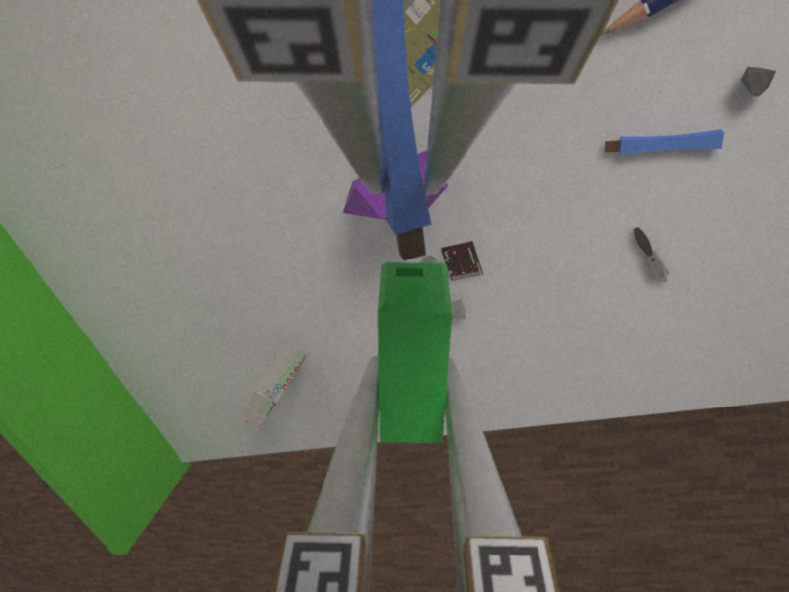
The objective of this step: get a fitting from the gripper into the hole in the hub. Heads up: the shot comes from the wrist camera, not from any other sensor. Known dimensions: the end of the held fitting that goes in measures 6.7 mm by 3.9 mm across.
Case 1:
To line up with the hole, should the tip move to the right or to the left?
left
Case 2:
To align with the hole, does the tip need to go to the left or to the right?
left
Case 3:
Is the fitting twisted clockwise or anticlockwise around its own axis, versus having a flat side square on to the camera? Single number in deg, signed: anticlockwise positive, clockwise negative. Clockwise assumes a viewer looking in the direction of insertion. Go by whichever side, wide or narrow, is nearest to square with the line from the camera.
14
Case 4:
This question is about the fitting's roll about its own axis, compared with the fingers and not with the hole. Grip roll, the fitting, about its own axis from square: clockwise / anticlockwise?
anticlockwise
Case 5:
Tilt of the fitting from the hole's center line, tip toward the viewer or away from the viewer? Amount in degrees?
away, 1 degree
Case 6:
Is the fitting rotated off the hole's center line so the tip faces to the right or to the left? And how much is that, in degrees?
right, 8 degrees
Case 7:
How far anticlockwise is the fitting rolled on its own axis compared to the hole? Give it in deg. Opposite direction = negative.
17
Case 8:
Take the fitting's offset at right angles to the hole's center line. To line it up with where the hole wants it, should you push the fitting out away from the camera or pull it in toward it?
Pull in
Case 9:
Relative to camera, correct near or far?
Near
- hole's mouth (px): [409, 272]
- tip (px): [412, 255]
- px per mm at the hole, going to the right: 3.5
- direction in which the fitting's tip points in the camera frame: [0.14, 0.82, 0.56]
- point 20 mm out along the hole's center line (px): [411, 207]
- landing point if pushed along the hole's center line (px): [412, 270]
